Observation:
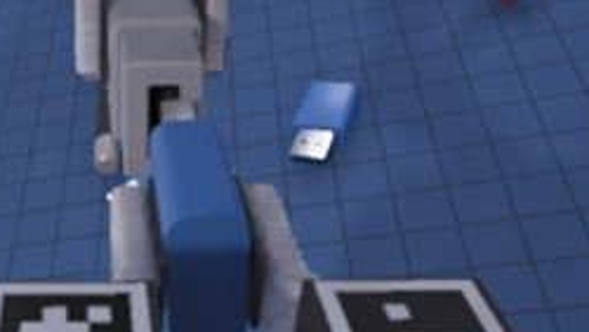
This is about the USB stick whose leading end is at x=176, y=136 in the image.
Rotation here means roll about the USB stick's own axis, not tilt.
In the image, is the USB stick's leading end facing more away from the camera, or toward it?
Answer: away
